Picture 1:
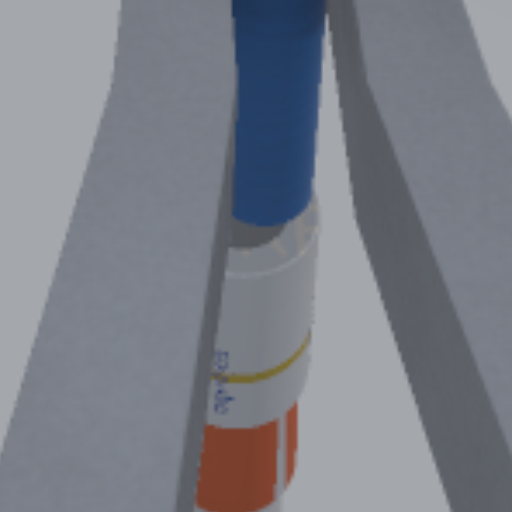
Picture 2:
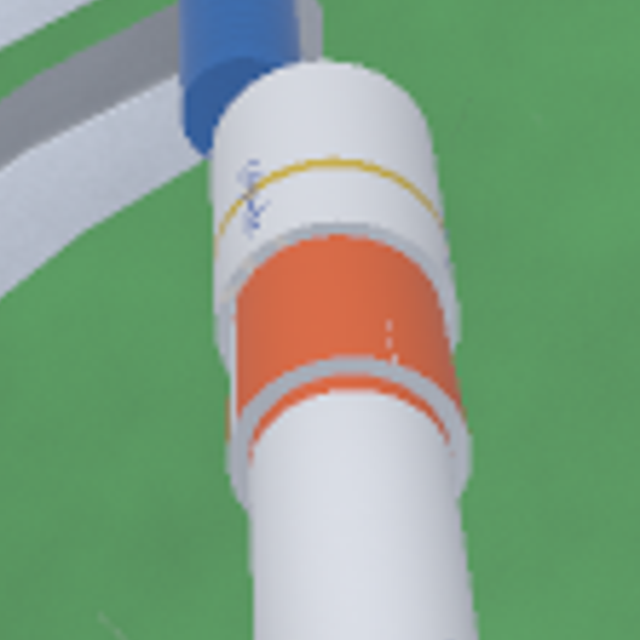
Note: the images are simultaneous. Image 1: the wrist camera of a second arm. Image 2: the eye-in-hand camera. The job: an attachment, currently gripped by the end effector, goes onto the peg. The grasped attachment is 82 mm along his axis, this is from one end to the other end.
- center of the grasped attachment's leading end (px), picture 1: [239, 207]
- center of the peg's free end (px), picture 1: [262, 184]
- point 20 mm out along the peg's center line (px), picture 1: [255, 320]
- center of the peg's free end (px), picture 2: [243, 113]
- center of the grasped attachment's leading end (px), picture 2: [321, 157]
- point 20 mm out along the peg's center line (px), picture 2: [249, 243]
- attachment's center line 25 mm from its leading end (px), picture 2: [337, 334]
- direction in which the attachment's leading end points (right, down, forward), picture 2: [0.01, -0.47, 0.88]
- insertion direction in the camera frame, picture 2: [0.01, -0.47, 0.88]
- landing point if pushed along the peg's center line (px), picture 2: [315, 96]
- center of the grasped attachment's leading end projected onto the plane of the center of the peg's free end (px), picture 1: [242, 139]

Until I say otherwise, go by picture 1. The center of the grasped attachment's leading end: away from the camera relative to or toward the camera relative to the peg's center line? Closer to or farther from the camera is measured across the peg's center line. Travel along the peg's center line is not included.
away
